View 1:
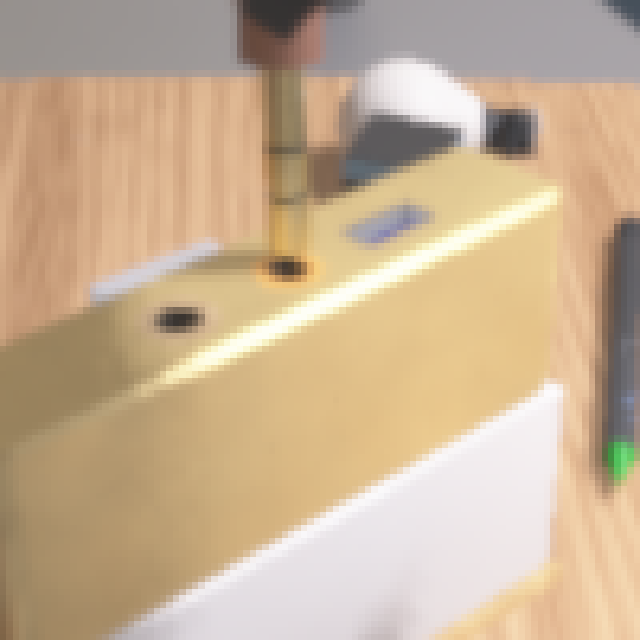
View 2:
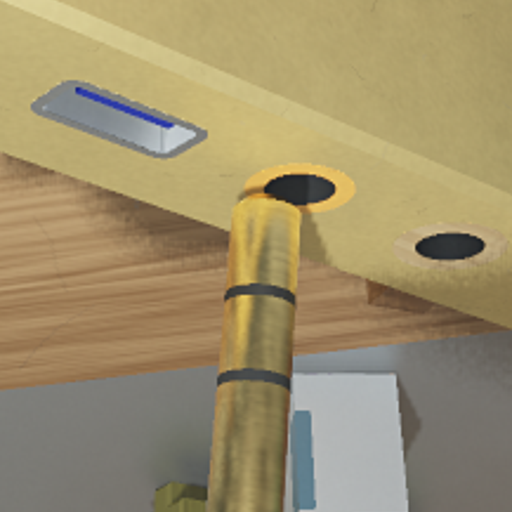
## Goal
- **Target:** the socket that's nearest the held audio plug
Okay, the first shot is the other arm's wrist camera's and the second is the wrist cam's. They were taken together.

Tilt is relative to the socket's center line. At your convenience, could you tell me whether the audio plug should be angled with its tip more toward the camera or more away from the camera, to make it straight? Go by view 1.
Away
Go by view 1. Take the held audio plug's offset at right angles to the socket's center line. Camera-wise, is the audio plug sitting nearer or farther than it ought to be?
farther
